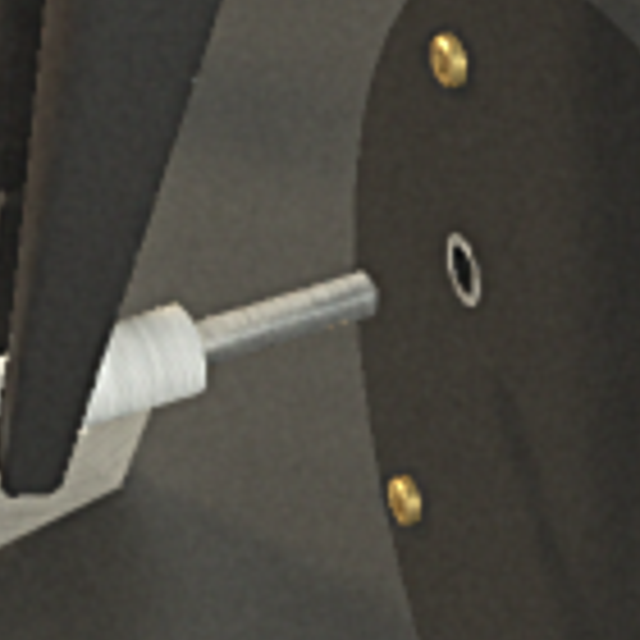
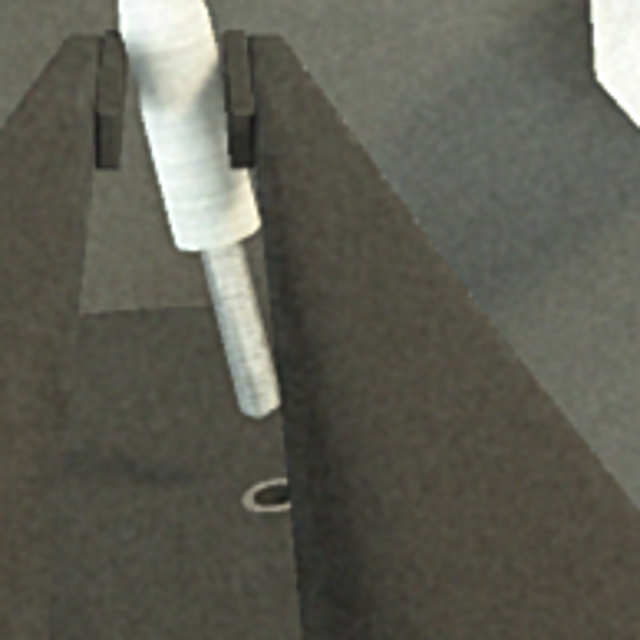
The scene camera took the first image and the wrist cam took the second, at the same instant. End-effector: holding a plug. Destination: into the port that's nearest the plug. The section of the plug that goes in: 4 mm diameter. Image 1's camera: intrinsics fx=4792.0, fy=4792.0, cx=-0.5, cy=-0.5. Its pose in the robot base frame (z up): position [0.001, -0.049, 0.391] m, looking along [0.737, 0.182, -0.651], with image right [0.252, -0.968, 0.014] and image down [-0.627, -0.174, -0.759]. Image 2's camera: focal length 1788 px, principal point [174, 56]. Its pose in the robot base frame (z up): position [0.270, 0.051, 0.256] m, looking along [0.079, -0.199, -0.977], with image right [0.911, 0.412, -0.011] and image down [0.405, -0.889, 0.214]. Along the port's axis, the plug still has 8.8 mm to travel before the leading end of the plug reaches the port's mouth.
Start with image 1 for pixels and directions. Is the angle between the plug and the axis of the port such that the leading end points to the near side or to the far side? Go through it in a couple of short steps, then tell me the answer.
If it were straight, the plug would be seen about 70° from end-on
It's seen about 69° from end-on
Its rear end leans 70 - 69 = 1° to the near side, so its leading end points to the far side
=> Far side
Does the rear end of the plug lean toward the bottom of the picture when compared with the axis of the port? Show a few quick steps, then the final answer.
Leading end at [371, 292]
20 mm back along its center line: [165, 355]
If it were straight, that would be at [160, 347]
The difference has a component of 9.1 px toward the bottom of the picture
At about 11.57 px/mm, that's 9.1 / 11.57 = 0.8 mm
Its rear end leans asin(0.8 / 20) = 2° that way, so its leading end points toward the top of the picture
=> Yes
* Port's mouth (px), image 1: [463, 270]
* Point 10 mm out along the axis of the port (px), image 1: [360, 297]
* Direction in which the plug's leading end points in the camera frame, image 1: [0.92, -0.25, 0.31]
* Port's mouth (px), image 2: [276, 495]
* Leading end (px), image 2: [262, 410]
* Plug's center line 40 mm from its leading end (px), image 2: [160, 6]
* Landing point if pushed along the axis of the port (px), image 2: [279, 494]
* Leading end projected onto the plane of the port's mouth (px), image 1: [462, 268]
